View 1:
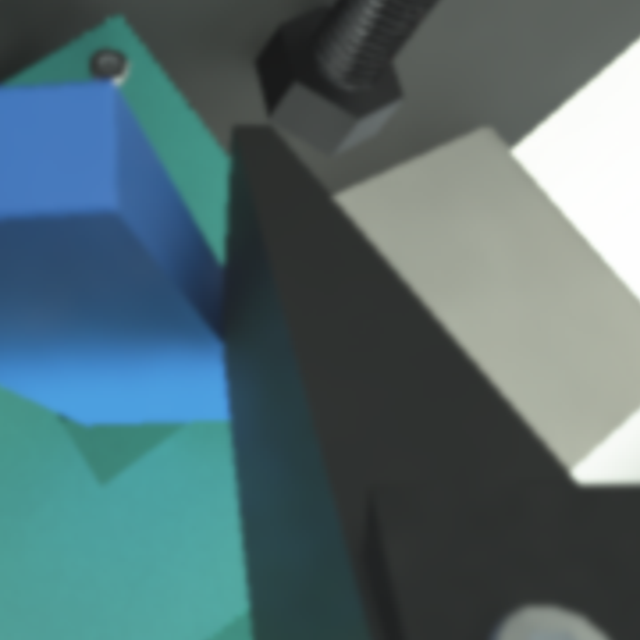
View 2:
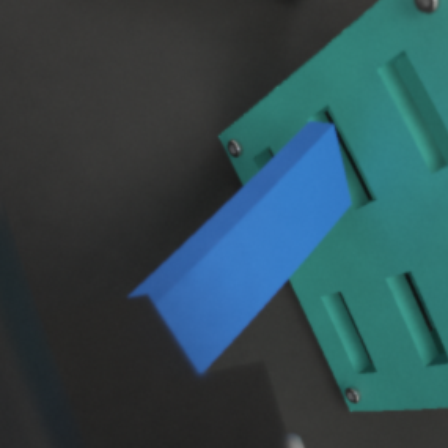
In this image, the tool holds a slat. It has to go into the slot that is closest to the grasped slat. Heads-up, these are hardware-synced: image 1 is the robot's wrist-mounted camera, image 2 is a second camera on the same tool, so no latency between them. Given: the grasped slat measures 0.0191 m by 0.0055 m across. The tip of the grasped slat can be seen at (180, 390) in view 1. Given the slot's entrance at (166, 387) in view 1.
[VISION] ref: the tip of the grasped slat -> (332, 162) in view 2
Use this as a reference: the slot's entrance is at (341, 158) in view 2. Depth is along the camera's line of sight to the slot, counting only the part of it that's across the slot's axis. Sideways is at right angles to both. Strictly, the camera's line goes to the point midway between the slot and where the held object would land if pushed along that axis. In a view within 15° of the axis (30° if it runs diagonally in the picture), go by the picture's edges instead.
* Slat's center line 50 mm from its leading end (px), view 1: (90, 316)
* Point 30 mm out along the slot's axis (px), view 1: (198, 288)
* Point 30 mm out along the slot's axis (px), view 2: (230, 212)
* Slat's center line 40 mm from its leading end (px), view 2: (205, 297)
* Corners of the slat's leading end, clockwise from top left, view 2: (310, 120), (334, 123), (351, 203), (329, 198)
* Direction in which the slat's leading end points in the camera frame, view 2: [0.69, -0.56, 0.45]
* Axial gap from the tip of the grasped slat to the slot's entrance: 4.5 mm
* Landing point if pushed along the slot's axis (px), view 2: (346, 155)
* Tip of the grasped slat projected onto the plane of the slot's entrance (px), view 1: (175, 402)

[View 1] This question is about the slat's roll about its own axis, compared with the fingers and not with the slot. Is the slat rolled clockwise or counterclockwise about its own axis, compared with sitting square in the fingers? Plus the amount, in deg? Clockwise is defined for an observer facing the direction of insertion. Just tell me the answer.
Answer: Counterclockwise, 1 degree

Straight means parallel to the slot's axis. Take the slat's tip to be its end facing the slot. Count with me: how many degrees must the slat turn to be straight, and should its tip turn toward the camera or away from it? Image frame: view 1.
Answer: 14 degrees, toward the camera.

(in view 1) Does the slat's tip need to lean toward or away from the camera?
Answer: It needs to lean toward the camera.

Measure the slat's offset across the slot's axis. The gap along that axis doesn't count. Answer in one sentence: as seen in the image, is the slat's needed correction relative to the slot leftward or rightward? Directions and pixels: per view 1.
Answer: Its needed correction is leftward.

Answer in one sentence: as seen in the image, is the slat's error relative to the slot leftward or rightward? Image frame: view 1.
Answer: Its error is rightward.

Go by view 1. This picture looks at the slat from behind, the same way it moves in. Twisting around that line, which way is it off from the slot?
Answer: Clockwise.

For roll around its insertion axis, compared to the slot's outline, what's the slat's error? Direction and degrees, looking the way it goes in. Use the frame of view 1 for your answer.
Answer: Clockwise 34°

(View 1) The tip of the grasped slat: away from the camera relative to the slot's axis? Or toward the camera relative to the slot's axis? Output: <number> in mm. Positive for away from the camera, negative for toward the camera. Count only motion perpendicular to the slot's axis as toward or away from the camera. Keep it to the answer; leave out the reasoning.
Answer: -1.0

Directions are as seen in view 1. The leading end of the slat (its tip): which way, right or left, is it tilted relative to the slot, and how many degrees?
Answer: Right, 9°

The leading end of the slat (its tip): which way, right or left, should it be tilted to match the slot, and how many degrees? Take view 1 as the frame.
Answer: Left, 9°
